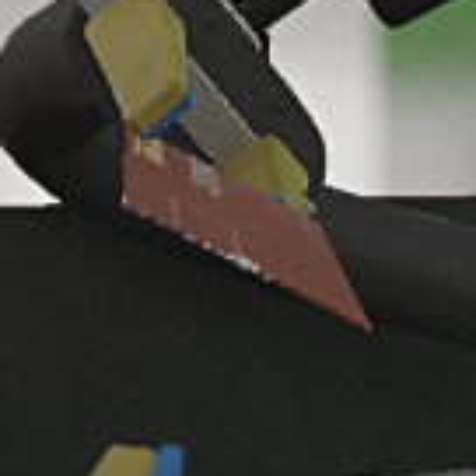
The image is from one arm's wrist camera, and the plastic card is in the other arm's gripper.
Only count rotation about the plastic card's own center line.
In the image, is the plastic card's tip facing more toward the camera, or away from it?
toward

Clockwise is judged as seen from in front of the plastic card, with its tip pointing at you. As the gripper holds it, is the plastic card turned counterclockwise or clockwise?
counterclockwise
